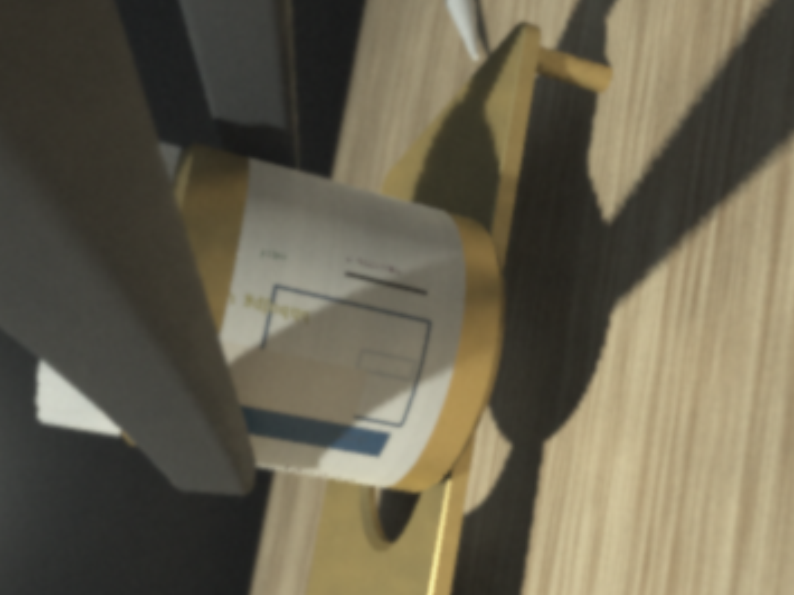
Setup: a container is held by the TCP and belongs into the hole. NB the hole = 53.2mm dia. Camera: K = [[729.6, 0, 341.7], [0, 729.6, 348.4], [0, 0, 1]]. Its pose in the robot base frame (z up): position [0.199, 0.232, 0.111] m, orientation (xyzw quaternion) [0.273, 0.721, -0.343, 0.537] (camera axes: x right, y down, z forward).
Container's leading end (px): [441, 356]
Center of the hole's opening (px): [396, 422]
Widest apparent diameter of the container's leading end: 254 px
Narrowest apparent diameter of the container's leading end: 98 px
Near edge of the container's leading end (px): [499, 359]
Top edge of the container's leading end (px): [465, 233]
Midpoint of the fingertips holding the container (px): [246, 320]
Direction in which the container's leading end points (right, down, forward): [0.95, 0.20, 0.25]
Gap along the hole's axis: 2.9 mm
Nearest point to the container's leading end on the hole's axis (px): [383, 420]
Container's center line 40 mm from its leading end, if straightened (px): [227, 310]
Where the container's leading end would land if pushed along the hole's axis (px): [456, 359]
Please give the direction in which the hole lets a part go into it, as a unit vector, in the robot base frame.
[0.00, 0.00, -1.00]
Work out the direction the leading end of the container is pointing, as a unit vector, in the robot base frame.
[0.04, -0.05, -1.00]
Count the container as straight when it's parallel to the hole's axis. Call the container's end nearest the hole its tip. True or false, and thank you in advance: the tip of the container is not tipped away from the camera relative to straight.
False
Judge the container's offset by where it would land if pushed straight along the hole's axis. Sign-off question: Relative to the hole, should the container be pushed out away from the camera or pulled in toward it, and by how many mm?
Out away from the camera, 31.0 mm
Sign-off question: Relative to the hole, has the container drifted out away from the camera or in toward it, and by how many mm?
In toward the camera, 31.0 mm
